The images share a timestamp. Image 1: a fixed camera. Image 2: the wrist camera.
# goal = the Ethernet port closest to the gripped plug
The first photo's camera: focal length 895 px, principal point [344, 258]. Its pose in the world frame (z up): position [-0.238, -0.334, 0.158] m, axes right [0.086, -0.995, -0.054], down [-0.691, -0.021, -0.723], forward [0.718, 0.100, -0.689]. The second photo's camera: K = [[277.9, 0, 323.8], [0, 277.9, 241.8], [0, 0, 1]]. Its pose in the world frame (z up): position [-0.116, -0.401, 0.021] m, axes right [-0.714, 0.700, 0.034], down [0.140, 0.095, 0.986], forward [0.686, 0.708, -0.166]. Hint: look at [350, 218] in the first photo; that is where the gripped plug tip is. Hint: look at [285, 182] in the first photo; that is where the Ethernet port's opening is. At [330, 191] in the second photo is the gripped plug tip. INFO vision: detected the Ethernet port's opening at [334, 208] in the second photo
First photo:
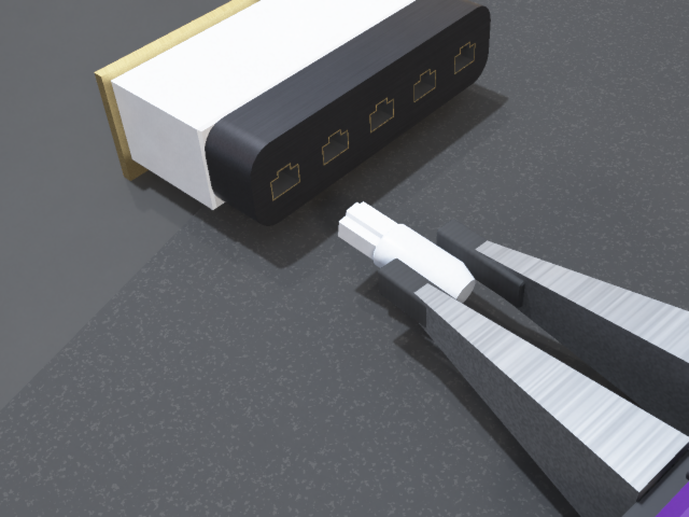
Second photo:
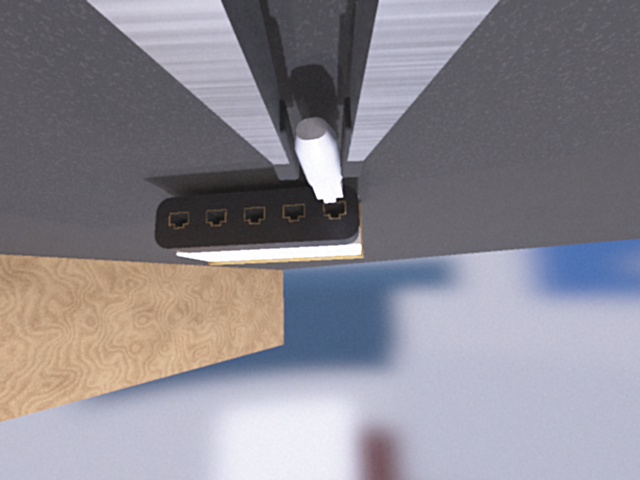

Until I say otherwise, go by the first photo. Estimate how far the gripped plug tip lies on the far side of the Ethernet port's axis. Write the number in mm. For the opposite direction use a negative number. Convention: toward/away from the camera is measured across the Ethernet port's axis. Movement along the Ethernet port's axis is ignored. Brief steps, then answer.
The first photo: leading end at [350, 218], Ethernet port at [285, 182]
The second photo: leading end at [330, 191], Ethernet port at [334, 208]
Let g be the gap along the axis, d the offset away from the first photo's camera, and s the offset downward in the first photo
s ≈ 0.0 mm
In the first photo it looks 22.9 mm out along the axis: 0.8 g + 0.6 d = 22.9
In the second photo it looks 8.2 mm out along the axis: 0.29 g + 0.86 d + 0.42 s = 8.2
Solving: g = 28.7 mm, d = -0.2 mm
So: -0.2

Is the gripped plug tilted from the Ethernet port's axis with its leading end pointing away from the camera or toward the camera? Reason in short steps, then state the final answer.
Leading end at [350, 218]
30 mm back along its center line: [427, 269]
If it were straight, that would be at [425, 261]
The difference has a component of 6.4 px away from the camera
At about 1.52 px/mm, that's 6.4 / 1.52 = 4.2 mm
Its tail end leans asin(4.2 / 30) = 8° that way, so its leading end points toward the camera
So: toward

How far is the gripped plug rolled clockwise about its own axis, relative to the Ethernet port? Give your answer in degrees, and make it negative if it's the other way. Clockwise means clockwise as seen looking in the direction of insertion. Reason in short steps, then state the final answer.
Across its leading end, its midline runs from [338, 228] to [362, 208]
Matched to the Ethernet port, that would run from [338, 228] to [362, 208]
So it's rolled about 0°
So: 0

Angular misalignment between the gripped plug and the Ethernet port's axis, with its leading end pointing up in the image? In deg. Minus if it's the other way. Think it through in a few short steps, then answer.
Leading end at [350, 218]
30 mm back along its center line: [427, 269]
If it were straight, that would be at [425, 261]
The difference has a component of 6.2 px down in the image
At about 3.39 px/mm, that's 6.2 / 3.39 = 1.8 mm
Its tail end leans asin(1.8 / 30) = 3° that way, so its leading end points up in the image
So: 3
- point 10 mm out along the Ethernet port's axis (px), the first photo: [307, 194]
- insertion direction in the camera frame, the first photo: [-0.73, -0.44, 0.52]
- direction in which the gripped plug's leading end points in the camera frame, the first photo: [-0.76, -0.52, 0.39]
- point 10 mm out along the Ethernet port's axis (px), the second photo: [333, 203]
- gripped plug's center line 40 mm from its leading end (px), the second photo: [313, 136]
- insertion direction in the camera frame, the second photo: [0.11, 0.16, 0.98]
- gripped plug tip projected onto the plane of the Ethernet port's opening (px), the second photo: [334, 208]
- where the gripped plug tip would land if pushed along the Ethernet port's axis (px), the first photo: [285, 181]

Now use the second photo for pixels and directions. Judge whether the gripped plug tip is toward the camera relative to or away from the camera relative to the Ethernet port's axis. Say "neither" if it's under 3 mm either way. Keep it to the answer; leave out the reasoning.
neither
